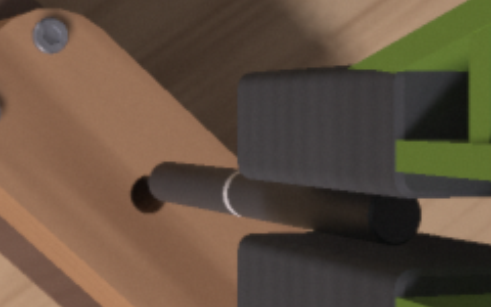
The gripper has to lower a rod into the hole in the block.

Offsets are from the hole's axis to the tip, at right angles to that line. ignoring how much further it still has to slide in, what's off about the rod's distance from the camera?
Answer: it's too close

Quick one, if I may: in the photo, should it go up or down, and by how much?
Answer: Down, 1.9 mm

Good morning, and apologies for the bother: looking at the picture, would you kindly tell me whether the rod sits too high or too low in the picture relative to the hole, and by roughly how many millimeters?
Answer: Too high, by 1.9 mm
